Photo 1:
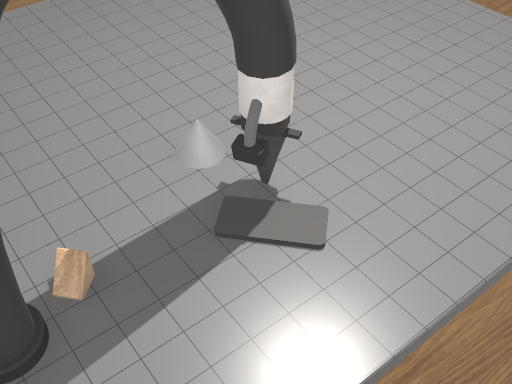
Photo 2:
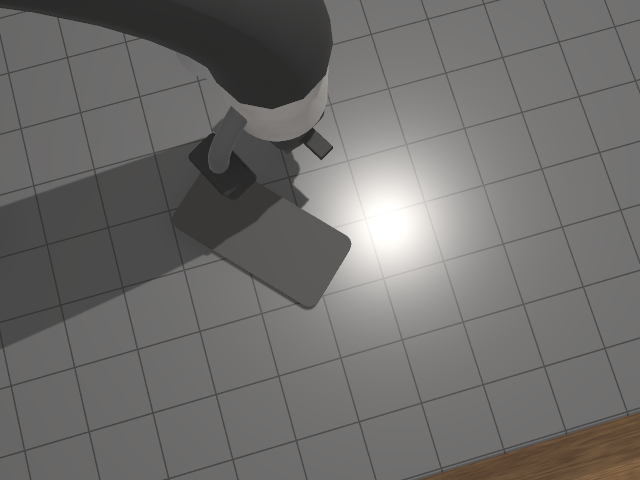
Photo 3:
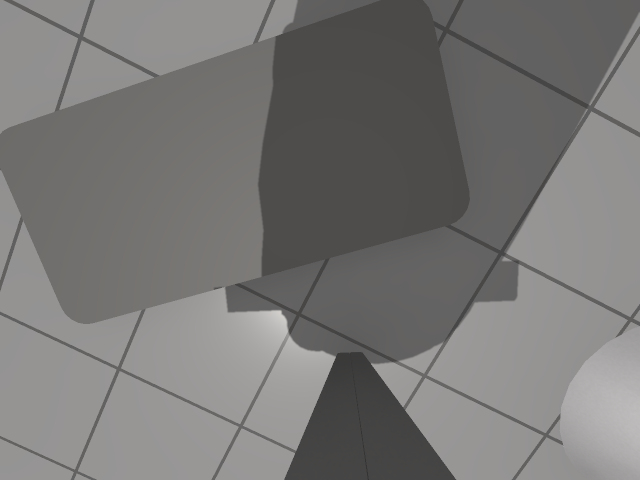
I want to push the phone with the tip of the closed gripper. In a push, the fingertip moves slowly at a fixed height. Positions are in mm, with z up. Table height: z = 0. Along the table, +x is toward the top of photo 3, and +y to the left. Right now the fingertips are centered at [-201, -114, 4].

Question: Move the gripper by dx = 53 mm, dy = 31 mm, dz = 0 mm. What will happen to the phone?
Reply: It slides along with almost no turn.

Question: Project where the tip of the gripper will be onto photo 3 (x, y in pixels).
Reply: [258, 209]

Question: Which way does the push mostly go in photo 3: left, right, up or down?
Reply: up

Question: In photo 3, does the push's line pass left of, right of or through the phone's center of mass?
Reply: Through it

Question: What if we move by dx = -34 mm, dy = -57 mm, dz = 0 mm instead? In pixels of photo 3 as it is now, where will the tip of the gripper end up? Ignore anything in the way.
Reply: [503, 444]

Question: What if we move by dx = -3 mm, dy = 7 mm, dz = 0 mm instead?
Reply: [331, 364]

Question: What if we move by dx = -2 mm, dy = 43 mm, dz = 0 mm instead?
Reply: [233, 360]
